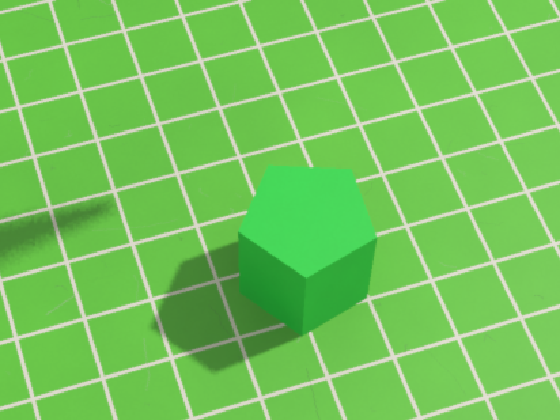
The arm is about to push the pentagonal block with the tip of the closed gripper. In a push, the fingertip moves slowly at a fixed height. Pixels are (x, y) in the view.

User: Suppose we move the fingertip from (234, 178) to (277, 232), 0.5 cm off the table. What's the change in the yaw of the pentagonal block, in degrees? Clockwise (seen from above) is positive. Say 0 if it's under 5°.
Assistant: 0
